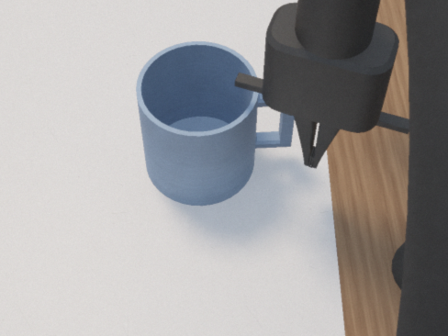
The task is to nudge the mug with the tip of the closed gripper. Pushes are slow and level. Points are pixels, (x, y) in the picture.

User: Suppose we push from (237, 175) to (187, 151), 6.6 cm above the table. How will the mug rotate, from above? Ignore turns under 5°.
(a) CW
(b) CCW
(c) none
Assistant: a

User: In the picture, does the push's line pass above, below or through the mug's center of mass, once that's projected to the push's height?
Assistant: Below it

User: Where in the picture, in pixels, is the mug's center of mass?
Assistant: (206, 130)

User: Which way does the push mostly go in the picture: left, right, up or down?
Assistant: left
